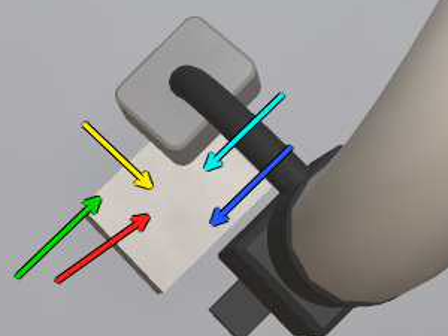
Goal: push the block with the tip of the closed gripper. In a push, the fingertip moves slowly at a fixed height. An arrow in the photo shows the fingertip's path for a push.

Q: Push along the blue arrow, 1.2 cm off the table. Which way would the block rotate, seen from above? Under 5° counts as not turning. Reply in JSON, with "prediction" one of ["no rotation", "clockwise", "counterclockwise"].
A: {"prediction": "clockwise"}
